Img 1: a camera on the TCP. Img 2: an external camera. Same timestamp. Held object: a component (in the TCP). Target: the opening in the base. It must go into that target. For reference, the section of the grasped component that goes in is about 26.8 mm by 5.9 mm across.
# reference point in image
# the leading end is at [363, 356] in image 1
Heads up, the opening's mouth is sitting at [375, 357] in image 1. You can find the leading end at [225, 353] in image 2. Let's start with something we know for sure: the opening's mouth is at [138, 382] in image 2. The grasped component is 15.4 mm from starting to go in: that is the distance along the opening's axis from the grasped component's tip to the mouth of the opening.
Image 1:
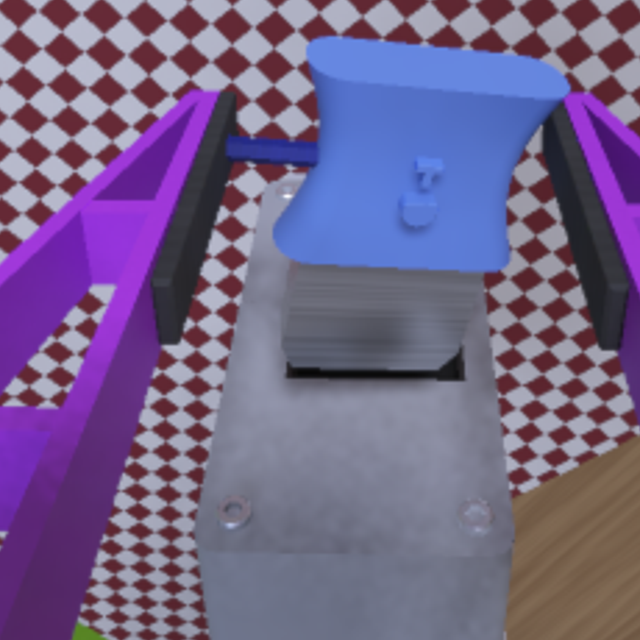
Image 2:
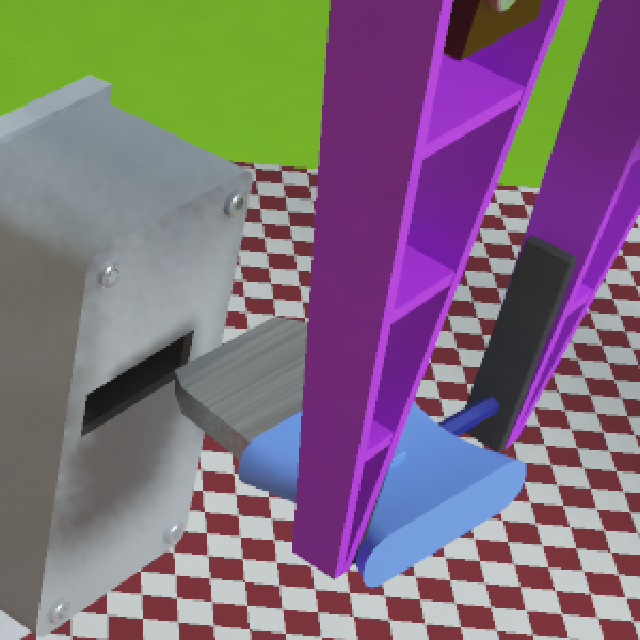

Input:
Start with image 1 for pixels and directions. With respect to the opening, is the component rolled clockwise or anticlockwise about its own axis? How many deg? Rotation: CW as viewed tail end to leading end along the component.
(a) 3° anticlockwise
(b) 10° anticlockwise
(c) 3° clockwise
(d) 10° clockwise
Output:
b

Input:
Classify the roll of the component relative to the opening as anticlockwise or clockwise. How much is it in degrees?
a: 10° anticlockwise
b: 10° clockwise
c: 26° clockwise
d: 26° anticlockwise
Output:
a

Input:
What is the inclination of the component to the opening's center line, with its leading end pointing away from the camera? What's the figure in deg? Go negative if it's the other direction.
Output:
0

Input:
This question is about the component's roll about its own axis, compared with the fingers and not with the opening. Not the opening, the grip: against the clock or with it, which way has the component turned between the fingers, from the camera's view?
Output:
against

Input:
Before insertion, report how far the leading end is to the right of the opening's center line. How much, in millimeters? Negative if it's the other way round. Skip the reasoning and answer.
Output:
-2.0

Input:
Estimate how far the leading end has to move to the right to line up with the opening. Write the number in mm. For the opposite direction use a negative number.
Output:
2.0

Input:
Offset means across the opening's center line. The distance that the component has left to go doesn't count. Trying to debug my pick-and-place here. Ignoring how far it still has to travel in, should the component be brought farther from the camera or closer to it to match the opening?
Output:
Farther

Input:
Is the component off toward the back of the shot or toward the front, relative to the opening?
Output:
Toward the front

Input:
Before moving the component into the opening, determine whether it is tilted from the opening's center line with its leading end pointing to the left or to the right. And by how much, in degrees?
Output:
left, 11°

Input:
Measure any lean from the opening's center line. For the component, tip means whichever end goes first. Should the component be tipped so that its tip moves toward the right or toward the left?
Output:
Its tip should move toward the right.
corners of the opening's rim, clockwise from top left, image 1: [295, 340], [456, 342], [459, 376], [291, 374]
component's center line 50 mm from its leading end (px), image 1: [438, 76]
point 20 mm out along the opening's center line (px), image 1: [375, 269]
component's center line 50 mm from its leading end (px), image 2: [440, 518]
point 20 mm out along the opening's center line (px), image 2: [227, 435]
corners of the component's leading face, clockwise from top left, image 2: [174, 370], [274, 316], [273, 337], [174, 391]
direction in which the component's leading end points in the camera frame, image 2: [-0.52, -0.50, 0.69]
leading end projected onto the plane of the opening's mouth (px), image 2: [154, 314]
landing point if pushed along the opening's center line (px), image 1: [364, 426]

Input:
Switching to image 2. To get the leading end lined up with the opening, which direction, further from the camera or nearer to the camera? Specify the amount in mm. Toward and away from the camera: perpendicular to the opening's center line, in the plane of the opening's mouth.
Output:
further, 7.9 mm

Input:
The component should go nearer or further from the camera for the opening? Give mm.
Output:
Further, 7.9 mm.
